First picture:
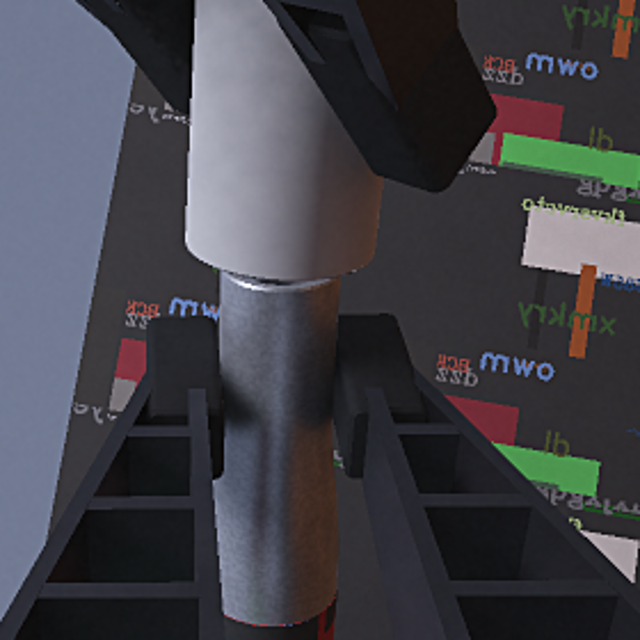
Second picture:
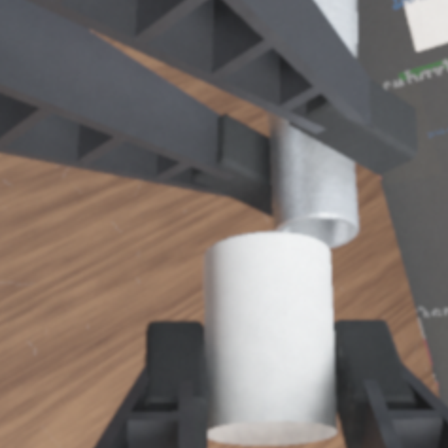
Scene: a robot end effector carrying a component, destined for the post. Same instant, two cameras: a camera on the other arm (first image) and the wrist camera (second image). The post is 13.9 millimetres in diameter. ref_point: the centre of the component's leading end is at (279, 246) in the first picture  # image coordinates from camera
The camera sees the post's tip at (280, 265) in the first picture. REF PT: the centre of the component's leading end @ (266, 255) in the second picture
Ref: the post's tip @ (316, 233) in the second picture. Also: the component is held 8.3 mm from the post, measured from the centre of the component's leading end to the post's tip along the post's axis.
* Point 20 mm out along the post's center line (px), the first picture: (287, 94)
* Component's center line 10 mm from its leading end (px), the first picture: (286, 151)
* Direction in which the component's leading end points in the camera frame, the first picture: [-0.02, 0.89, 0.46]
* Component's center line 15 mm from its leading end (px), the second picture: (268, 349)
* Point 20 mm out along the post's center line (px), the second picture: (322, 348)
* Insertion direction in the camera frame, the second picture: [-0.01, -0.96, 0.28]
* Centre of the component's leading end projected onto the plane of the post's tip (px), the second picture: (264, 206)
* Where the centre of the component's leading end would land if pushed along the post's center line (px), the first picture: (276, 318)
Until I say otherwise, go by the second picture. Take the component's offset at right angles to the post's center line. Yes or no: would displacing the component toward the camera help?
No
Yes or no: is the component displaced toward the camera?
Yes
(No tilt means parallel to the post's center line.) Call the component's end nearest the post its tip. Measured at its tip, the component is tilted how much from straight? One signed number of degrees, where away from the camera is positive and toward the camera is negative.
-3°
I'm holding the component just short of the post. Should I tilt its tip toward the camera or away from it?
Away from the camera.
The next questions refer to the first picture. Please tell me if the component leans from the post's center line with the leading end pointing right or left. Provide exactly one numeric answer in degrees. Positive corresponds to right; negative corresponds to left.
-2
